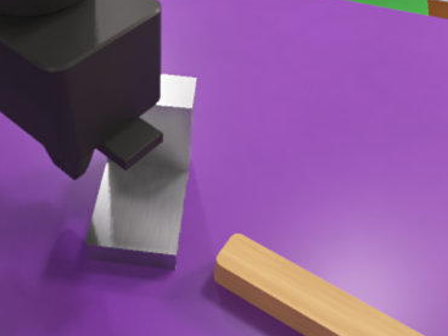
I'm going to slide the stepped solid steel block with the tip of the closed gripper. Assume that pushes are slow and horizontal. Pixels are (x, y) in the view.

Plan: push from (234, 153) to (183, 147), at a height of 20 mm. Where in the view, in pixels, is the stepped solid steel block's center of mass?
(146, 160)

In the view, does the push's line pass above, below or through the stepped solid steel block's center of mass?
Above it

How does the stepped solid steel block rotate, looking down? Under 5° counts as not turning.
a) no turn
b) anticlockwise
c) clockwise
b
